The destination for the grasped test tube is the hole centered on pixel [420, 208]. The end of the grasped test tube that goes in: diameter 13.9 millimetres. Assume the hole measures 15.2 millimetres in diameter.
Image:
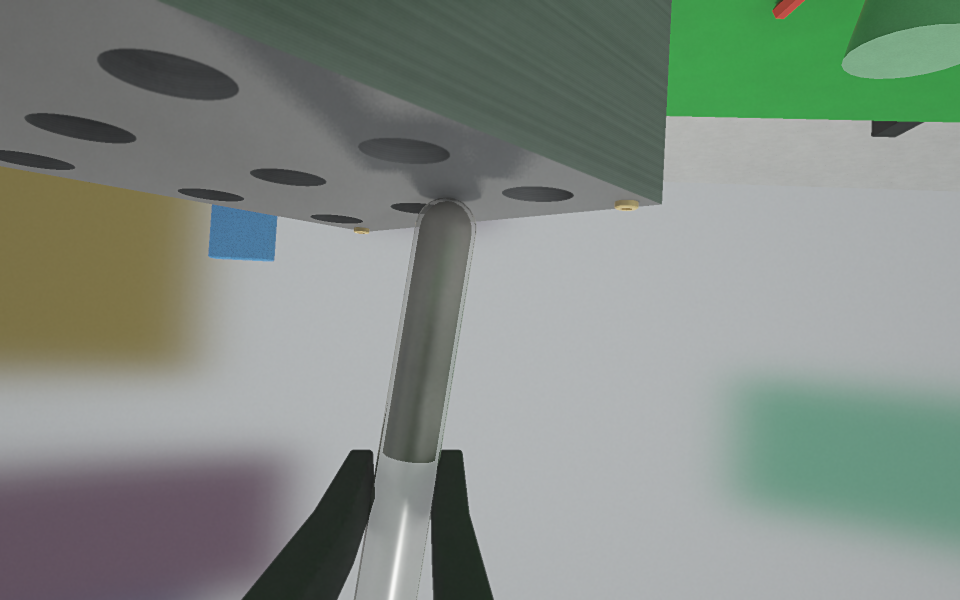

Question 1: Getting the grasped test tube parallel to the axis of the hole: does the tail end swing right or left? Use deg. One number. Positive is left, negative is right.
-6
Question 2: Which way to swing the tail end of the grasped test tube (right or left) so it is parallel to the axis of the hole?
Right
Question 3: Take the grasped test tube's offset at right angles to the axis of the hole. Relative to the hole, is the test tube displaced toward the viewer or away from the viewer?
Toward the viewer
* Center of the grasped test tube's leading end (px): (450, 198)
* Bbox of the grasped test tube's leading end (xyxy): [444, 197, 456, 200]
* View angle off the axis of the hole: 80°
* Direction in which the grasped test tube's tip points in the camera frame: [0.16, -0.99, 0.03]
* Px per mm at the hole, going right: 4.0
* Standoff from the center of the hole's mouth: 0.0003 m
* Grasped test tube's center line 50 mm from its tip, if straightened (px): (437, 421)
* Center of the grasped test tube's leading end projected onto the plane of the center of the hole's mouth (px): (451, 197)
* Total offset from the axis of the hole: 0.0185 m
